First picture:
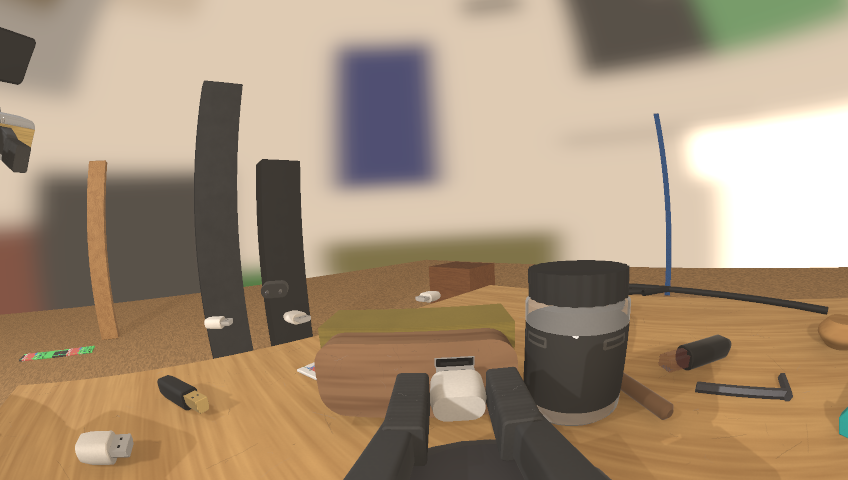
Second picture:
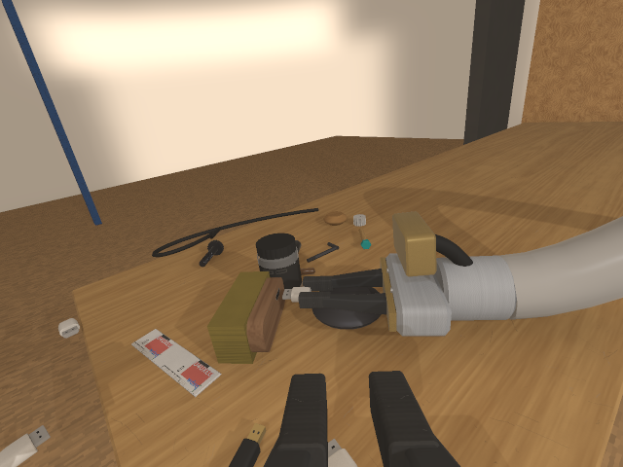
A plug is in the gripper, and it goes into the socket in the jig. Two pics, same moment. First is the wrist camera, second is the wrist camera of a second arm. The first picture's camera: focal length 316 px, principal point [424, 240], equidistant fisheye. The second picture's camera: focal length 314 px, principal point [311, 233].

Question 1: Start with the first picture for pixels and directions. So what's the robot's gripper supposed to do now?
It's lined up and straight, so slide it straight in.
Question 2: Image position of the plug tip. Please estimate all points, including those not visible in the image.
[454, 371]
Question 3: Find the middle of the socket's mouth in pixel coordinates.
[454, 364]
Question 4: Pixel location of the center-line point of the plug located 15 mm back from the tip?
[457, 390]
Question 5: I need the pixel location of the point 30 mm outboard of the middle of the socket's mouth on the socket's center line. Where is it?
[459, 403]
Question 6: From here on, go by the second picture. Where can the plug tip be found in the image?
[283, 294]
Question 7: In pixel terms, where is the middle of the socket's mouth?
[277, 294]
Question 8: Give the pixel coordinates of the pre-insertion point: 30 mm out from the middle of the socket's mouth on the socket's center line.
[306, 294]
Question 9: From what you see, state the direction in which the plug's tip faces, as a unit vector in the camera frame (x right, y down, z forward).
[-0.99, 0.05, 0.15]
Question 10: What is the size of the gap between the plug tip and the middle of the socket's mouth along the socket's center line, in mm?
6
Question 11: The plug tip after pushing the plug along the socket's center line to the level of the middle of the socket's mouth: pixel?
[277, 294]
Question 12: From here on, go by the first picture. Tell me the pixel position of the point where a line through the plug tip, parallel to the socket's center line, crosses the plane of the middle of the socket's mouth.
[454, 364]
